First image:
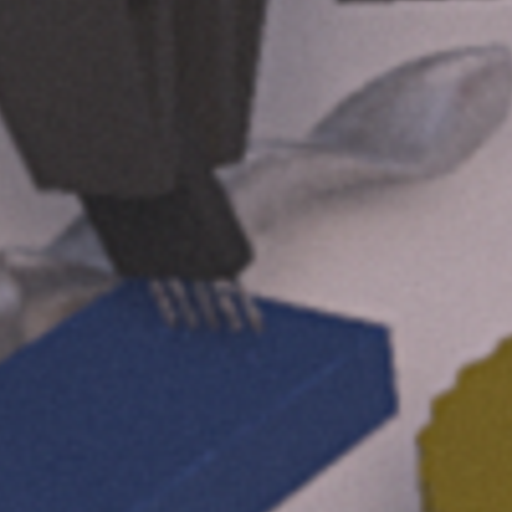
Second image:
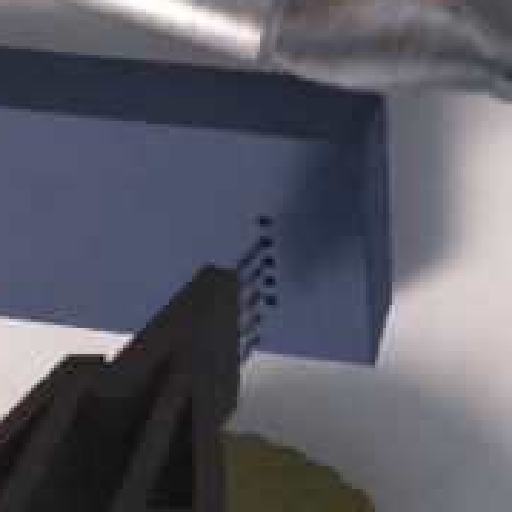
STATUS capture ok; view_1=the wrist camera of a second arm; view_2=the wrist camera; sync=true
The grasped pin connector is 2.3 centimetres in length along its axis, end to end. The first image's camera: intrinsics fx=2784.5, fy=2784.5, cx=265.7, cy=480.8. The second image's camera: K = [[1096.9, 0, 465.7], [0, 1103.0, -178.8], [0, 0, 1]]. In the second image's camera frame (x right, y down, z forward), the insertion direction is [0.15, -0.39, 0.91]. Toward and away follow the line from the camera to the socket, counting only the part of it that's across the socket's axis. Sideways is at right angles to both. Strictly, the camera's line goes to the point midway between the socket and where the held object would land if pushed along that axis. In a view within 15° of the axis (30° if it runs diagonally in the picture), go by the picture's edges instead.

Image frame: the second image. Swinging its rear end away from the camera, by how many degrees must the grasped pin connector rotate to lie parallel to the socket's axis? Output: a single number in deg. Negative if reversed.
6
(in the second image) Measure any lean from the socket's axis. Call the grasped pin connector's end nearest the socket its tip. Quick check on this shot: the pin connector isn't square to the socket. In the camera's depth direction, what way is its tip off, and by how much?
Away from the camera, 6°
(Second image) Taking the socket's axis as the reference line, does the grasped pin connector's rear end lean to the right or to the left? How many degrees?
Left, 15°
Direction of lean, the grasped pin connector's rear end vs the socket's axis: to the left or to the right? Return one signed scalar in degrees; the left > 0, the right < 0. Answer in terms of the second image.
15
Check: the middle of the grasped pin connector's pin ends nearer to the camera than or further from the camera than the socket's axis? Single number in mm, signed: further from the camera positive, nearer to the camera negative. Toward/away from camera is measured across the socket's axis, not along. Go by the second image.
1.7
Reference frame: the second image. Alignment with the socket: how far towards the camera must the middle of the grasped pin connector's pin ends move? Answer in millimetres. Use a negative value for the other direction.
1.7
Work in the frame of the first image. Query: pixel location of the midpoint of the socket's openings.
(205, 345)
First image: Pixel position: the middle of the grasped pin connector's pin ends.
(215, 326)
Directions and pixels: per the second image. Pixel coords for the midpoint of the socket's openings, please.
(268, 262)
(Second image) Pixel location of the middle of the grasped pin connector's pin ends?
(258, 293)
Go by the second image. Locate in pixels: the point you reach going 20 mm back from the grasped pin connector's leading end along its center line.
(130, 440)
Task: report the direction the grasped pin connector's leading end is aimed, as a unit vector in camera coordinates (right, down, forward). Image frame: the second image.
[0.34, -0.19, 0.92]
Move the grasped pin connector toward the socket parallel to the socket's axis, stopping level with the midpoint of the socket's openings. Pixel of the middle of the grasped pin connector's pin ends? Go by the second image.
(266, 274)
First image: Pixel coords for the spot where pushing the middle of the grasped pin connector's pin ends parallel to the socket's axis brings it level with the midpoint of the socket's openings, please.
(218, 350)
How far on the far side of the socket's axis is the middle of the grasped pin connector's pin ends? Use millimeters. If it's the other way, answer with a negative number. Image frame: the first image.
-1.3
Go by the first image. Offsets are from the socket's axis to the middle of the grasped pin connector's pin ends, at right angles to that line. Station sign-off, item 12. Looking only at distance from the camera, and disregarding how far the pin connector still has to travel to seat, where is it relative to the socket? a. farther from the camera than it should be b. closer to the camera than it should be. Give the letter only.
b
